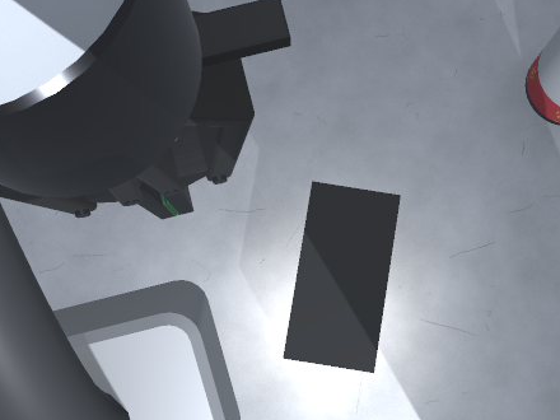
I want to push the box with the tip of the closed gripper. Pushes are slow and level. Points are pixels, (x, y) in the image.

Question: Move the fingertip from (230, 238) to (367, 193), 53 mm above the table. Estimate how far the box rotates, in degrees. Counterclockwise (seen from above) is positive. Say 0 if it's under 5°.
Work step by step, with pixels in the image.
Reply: In the image, it goes mostly right.
The center of mass is at (339, 283).
The push's line passes above the center of mass.
Pushing right, above the center of mass, turns it clockwise.
Answer: -39
